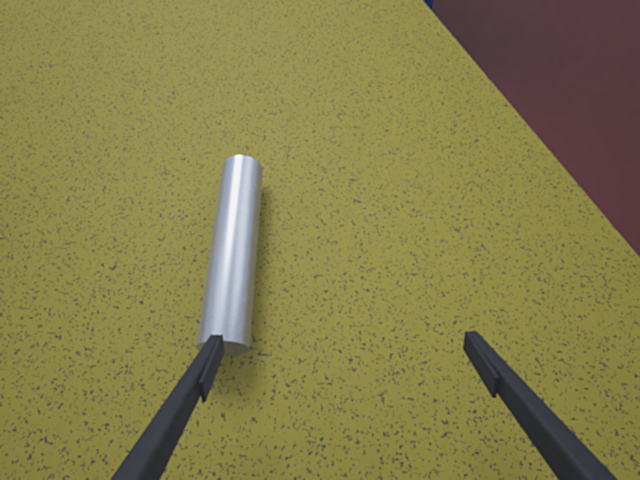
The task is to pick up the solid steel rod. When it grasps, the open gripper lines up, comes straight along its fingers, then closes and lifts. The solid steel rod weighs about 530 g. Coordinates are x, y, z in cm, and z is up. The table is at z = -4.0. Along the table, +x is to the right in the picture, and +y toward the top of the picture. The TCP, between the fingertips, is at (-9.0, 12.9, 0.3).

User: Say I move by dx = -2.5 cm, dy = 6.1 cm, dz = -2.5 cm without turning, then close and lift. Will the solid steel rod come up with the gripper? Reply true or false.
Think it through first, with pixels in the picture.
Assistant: Open fingertips: (202, 251) and (386, 249)
Their height above the table: 1.8 cm
Way in: clear.
The fingers overlap it by 1.8 cm from their tips.
Width at the pads: 2.6 cm
Once gripped, the pads press on it about 10° from head-on.
Weight: about 530 g
Center of mass: (234, 246)
The pads can hold that.
Answer: true

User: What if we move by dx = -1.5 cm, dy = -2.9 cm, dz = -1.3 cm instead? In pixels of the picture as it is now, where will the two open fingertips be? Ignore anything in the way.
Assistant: (186, 420) and (431, 416)

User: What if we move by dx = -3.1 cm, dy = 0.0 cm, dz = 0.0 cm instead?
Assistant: (153, 344) and (392, 341)
